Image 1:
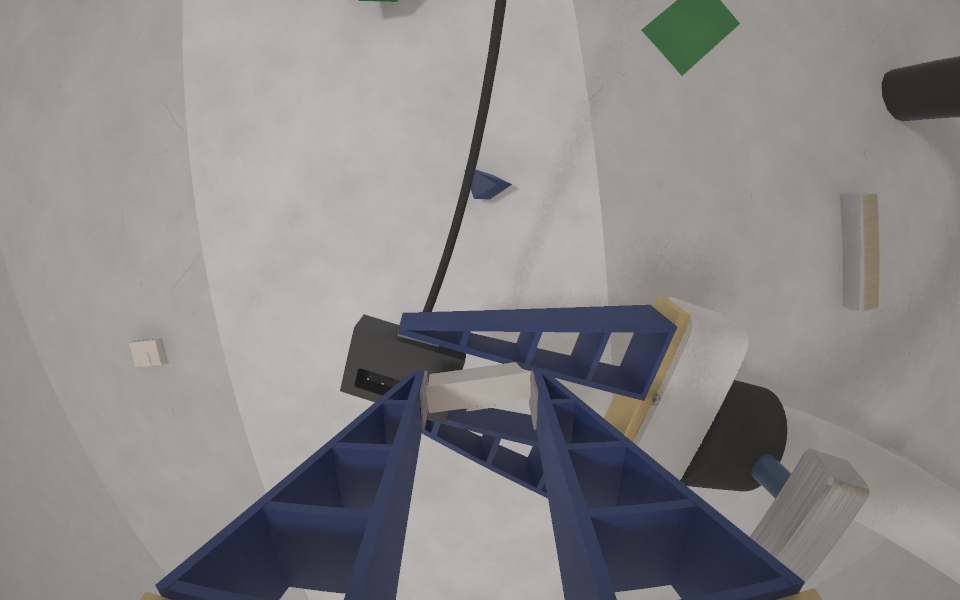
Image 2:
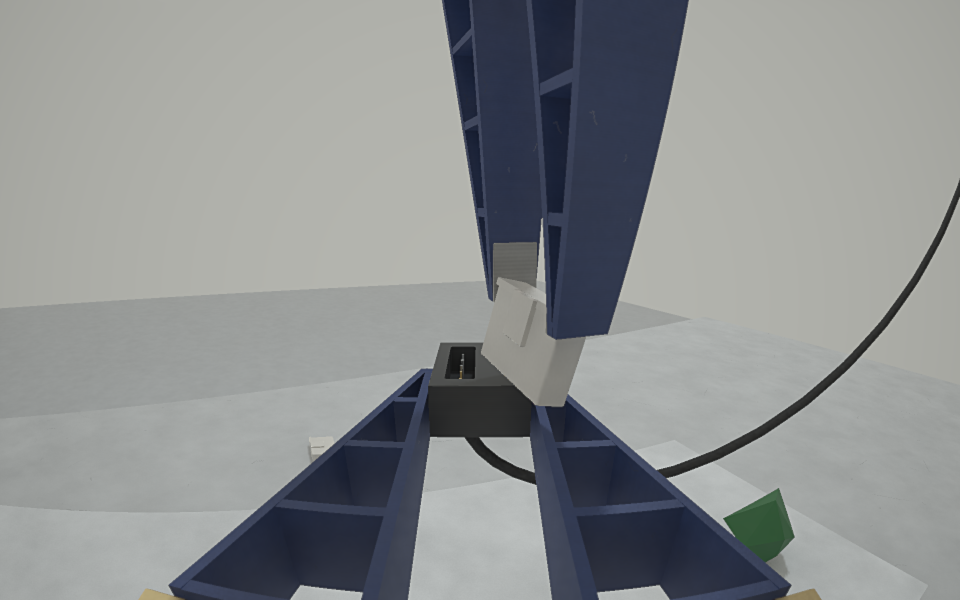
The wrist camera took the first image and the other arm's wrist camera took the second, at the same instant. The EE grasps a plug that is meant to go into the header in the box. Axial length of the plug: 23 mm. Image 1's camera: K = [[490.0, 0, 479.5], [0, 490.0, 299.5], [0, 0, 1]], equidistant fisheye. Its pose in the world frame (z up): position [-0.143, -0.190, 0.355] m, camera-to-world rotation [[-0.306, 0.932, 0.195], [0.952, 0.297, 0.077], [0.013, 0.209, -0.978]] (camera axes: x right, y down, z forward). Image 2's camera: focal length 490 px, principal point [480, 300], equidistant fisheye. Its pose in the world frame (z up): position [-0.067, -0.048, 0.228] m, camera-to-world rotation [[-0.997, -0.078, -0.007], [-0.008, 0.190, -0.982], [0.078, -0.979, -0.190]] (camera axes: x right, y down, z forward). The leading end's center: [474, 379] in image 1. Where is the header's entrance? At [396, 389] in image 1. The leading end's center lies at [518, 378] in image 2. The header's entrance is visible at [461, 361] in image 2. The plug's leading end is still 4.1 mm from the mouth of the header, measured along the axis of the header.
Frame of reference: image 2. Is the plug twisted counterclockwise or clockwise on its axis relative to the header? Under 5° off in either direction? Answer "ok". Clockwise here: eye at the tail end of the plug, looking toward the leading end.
Counterclockwise
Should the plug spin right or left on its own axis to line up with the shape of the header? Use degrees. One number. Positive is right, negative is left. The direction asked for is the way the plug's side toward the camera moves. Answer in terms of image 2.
-24
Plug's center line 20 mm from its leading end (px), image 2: [539, 306]
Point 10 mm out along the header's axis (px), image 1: [391, 401]
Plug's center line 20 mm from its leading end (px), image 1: [478, 391]
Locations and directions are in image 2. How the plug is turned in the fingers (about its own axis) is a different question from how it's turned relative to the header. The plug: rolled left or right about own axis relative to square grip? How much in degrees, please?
Right, 7°
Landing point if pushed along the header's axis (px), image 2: [518, 392]
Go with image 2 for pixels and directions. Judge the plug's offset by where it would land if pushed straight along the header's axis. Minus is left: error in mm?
16.5 mm
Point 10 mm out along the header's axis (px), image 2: [461, 330]
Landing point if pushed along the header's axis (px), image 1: [474, 374]
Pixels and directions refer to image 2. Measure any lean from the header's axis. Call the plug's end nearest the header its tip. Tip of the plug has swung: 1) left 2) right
1
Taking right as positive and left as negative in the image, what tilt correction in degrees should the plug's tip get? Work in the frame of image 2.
15°
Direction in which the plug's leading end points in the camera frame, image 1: [-0.08, -0.05, 1.00]
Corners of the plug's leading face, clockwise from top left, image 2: [479, 352], [504, 355], [564, 407], [535, 406]
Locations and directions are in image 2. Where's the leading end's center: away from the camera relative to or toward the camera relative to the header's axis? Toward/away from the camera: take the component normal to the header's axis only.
Toward
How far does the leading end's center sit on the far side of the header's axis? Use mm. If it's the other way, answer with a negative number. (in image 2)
-26.9
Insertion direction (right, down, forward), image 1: [0.01, -0.28, 0.96]
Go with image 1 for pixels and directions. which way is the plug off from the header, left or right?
right
